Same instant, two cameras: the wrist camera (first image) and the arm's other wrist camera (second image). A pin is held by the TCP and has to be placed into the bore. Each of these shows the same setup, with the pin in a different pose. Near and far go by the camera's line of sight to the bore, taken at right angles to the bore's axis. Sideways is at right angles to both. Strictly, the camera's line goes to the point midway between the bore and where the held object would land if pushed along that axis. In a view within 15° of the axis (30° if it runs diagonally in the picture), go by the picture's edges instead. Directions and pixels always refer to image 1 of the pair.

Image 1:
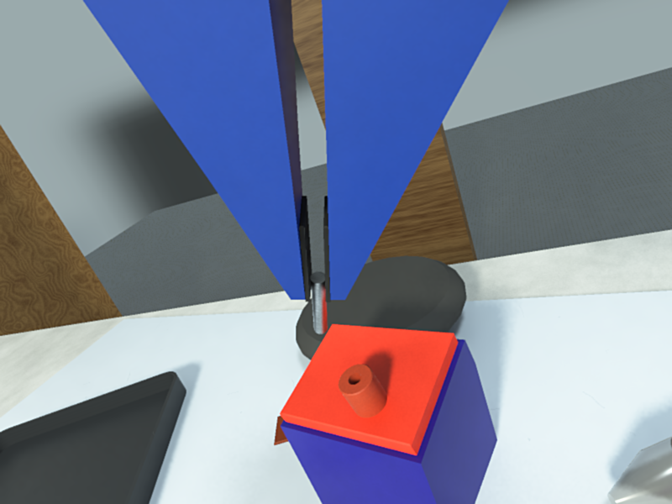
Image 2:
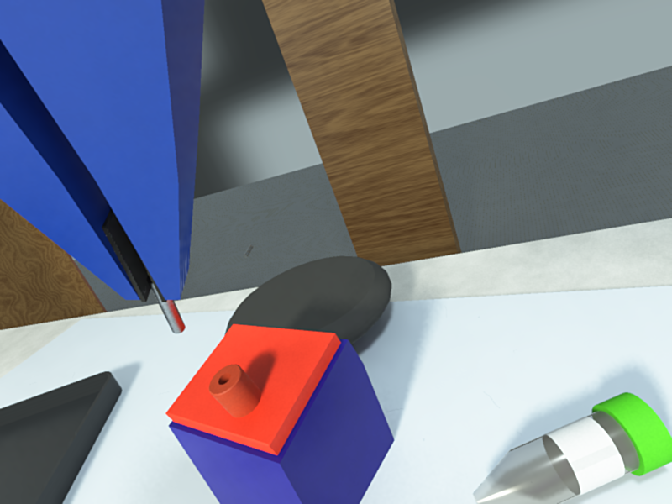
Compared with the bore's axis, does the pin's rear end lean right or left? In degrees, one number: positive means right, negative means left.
+16

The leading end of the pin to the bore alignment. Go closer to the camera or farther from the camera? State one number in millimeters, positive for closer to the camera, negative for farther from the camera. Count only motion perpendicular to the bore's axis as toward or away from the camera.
0
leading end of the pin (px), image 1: x=320, y=328
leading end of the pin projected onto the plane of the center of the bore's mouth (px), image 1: x=354, y=378

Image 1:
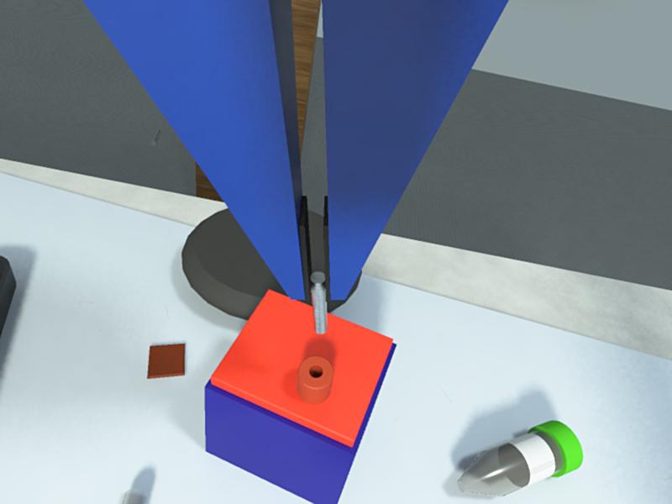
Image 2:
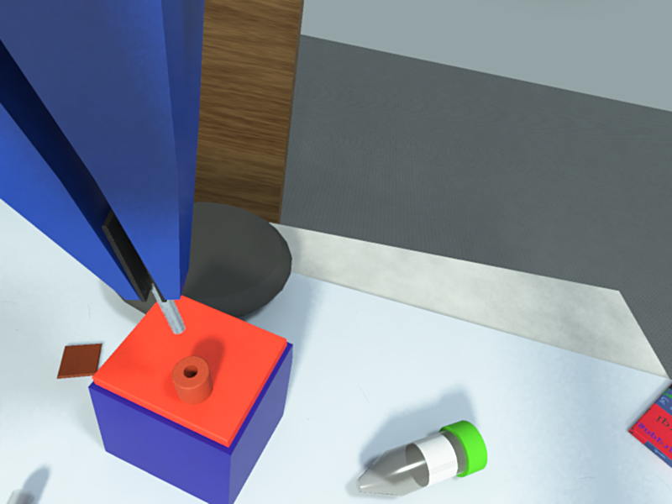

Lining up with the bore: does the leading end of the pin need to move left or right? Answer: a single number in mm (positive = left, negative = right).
0

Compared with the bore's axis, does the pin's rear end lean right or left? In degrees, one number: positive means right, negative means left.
-5

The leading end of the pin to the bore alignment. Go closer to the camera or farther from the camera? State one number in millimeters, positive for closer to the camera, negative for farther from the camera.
+1
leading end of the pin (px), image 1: x=320, y=328
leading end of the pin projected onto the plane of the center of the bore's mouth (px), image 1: x=315, y=368

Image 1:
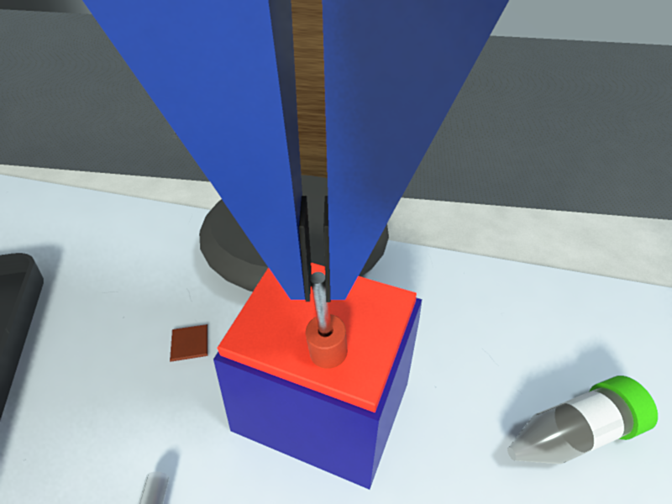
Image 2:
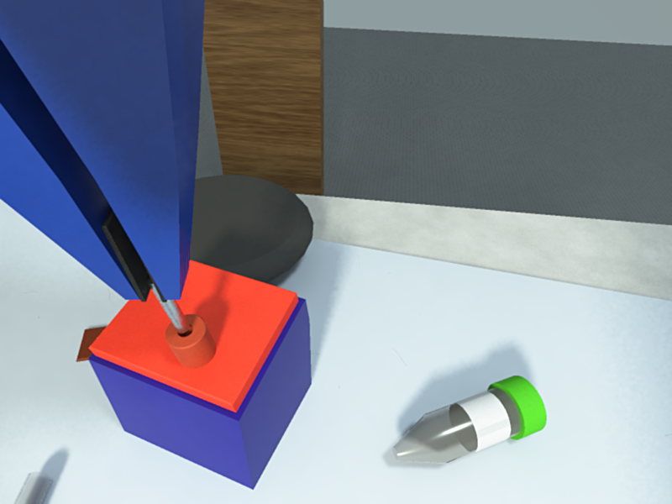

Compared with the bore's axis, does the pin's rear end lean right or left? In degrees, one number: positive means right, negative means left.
0

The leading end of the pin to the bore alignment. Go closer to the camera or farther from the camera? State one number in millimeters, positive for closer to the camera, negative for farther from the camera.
0
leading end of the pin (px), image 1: x=325, y=327
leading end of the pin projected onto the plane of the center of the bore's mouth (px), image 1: x=325, y=331

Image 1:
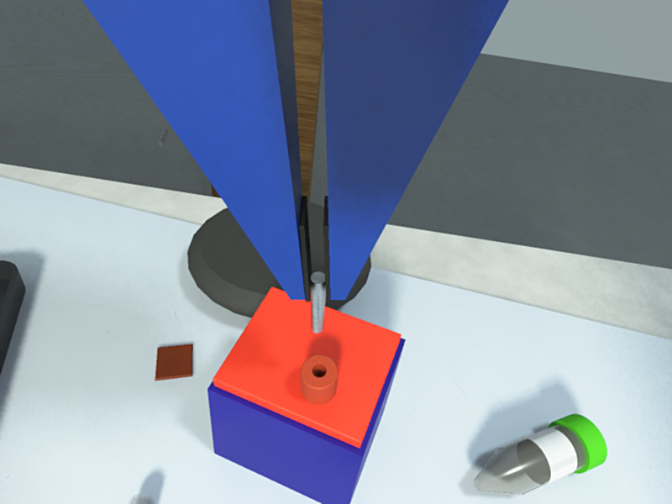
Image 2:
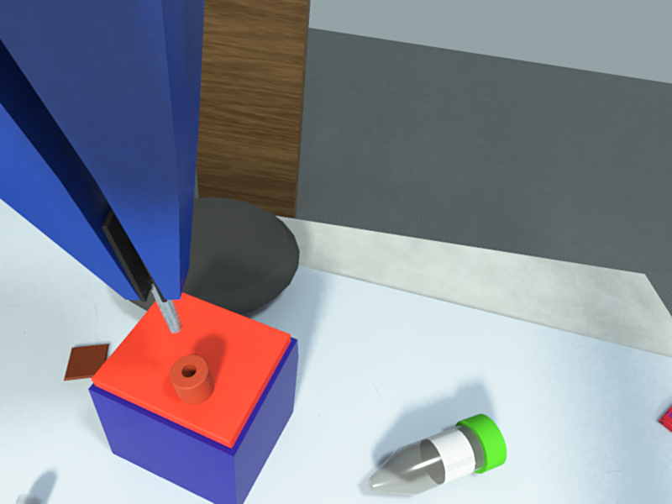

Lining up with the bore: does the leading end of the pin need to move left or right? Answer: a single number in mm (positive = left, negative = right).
-1

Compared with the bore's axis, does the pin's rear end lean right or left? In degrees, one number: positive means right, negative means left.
0

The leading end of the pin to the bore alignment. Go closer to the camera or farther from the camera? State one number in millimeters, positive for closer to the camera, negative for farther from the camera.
+5
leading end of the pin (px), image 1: x=317, y=327
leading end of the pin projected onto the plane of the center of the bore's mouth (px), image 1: x=317, y=359
